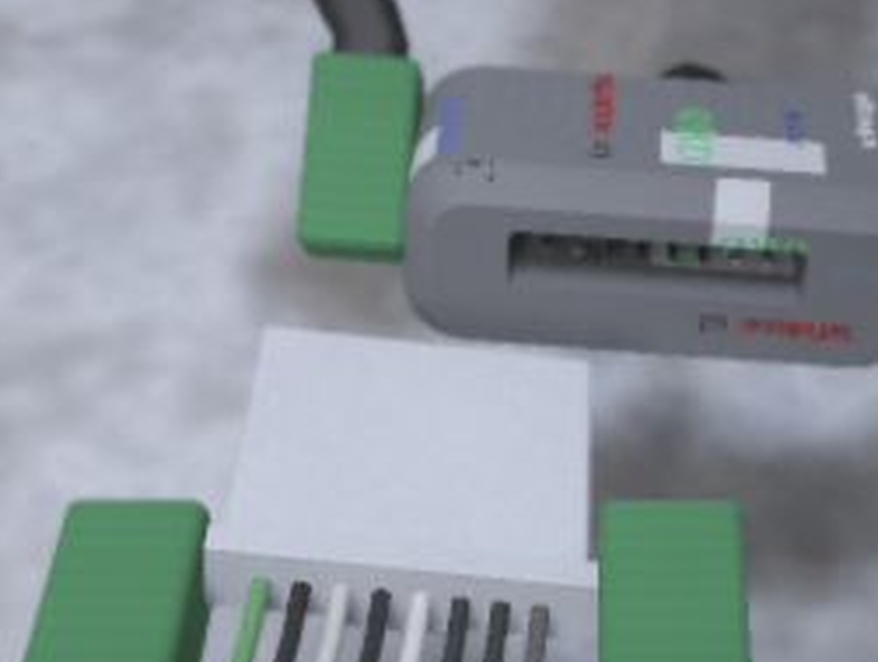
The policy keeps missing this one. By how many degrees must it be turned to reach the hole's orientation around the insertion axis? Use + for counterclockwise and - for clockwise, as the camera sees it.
4.5°
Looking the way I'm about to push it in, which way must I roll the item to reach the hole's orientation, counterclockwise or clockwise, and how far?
Counterclockwise, 4.5°.
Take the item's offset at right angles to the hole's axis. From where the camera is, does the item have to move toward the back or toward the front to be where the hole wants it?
back
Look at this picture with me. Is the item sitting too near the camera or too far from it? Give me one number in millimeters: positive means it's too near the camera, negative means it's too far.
+2.3 mm
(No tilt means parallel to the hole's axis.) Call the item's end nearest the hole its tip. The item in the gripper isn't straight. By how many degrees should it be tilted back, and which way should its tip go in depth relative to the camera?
2.6°, tip away from the camera
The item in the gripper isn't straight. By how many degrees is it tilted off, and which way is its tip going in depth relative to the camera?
2.6°, tip toward the camera
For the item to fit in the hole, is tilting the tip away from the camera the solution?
Yes
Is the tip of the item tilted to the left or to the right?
The tip is tilted to the left.
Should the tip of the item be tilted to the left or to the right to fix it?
The tip should be tilted to the right.
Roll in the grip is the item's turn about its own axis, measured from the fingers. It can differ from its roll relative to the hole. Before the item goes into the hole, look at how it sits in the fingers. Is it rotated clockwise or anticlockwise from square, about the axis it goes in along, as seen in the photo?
It's rotated clockwise from square.
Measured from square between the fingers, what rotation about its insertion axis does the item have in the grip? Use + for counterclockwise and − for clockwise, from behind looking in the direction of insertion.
-8.6°
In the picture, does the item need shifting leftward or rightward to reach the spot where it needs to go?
It needs shifting rightward.
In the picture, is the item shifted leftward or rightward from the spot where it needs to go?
It's shifted leftward.
